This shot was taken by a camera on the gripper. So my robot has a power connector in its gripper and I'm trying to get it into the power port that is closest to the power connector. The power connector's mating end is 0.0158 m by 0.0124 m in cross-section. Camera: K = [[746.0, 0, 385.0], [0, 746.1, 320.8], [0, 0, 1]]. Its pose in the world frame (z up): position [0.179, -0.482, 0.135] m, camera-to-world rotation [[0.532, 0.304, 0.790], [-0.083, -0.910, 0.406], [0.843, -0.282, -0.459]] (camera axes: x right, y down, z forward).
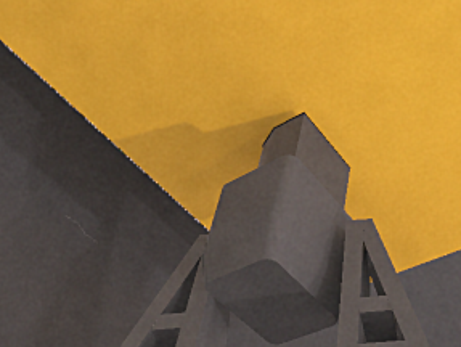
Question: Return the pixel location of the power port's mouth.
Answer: [303, 153]
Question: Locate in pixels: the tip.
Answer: [303, 153]
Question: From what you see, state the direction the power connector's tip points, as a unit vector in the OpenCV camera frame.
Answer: [0.07, -0.79, 0.61]
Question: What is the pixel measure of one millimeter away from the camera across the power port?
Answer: 3.7
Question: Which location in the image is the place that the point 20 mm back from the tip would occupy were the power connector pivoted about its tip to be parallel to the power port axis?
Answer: [289, 222]
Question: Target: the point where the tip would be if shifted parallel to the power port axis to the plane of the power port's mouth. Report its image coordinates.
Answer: [305, 147]
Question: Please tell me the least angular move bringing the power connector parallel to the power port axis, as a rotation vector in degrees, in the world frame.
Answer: [0, 0, 0]
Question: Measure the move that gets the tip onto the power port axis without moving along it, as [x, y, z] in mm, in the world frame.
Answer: [1.0, -0.3, -1.3]
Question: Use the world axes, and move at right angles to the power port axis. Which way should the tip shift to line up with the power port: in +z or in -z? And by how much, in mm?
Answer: 1.3 mm -z
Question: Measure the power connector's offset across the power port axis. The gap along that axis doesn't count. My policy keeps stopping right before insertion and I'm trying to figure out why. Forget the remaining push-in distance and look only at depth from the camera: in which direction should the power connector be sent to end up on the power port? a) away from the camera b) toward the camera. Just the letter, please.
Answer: a
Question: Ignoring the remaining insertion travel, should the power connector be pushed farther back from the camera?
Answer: Yes.
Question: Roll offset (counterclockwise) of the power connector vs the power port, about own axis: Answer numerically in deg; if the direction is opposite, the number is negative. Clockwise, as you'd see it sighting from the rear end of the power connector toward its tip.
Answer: 0
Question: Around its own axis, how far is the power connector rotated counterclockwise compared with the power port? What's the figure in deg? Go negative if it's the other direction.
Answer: 0
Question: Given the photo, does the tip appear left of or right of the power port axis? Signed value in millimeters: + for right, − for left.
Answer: +0.1
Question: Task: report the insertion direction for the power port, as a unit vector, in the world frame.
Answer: [0.28, 0.96, 0.00]
